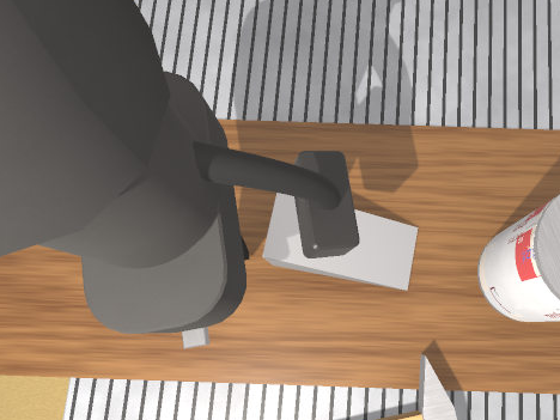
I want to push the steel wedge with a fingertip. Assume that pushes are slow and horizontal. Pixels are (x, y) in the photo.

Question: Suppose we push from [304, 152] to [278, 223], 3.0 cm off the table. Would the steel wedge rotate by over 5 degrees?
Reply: Yes.
